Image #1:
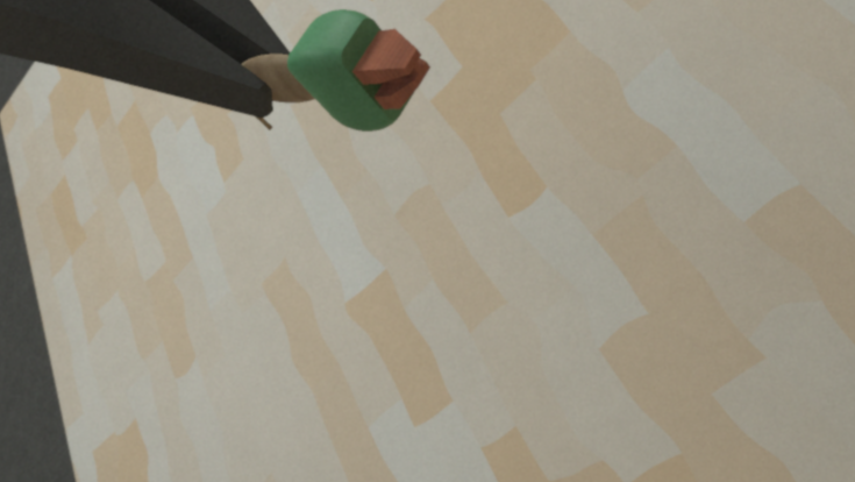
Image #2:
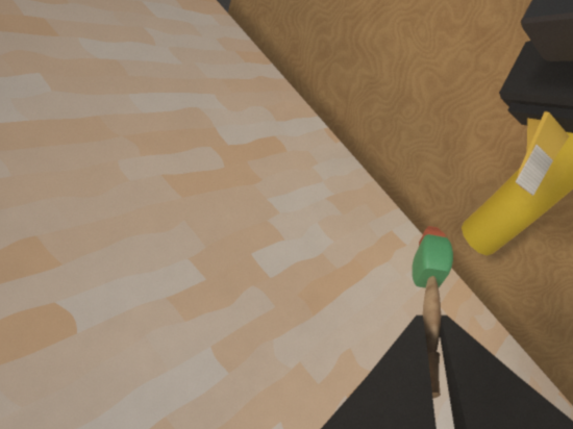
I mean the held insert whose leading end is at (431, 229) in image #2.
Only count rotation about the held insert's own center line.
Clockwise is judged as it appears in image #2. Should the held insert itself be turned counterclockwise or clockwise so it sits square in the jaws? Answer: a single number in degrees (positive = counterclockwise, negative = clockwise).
+14
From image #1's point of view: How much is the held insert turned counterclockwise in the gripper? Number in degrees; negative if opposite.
+14
